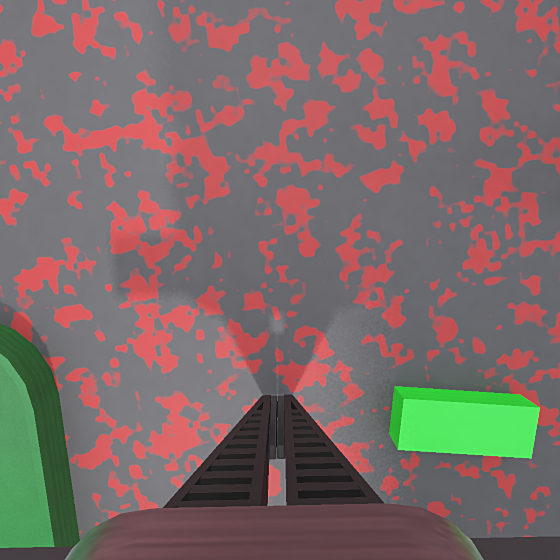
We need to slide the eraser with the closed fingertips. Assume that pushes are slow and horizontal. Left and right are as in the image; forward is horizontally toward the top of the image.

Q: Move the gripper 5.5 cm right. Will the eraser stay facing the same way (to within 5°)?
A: No.
